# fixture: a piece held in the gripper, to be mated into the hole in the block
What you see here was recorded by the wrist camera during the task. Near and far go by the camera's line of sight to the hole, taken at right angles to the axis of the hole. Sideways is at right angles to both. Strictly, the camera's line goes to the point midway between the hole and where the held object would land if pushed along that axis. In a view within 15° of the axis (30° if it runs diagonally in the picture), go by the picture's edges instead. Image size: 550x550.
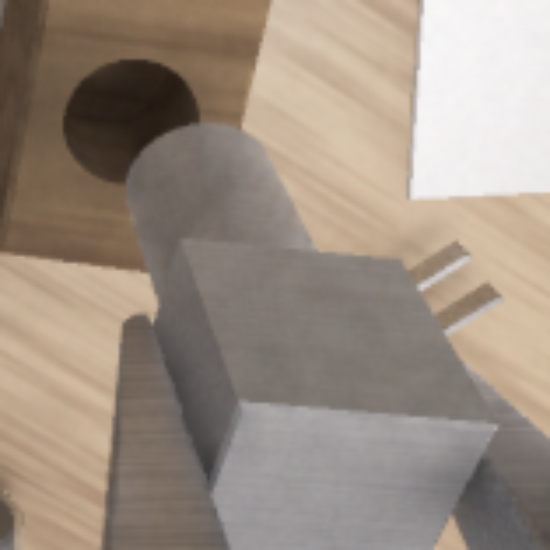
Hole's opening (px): (131, 122)
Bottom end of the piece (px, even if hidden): (195, 176)
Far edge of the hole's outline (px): (157, 178)
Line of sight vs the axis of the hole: 23 deg
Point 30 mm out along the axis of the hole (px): (168, 209)
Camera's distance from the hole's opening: 18.7 cm
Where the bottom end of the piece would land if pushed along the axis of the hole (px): (169, 125)
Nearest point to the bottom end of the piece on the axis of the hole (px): (152, 173)
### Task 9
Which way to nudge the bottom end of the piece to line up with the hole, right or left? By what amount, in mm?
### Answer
Left, 5.0 mm
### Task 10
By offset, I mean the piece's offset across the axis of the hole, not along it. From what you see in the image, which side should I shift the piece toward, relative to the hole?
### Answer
The left
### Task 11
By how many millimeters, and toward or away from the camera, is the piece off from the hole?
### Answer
2.9 mm away from the camera.
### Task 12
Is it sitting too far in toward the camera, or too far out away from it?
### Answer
Too far out away from it
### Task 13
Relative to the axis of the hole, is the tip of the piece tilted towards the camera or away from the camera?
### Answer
Towards
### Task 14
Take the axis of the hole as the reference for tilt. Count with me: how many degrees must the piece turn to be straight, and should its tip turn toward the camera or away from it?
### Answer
11 degrees, away from the camera.
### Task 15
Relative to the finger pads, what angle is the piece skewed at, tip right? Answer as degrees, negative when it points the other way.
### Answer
0
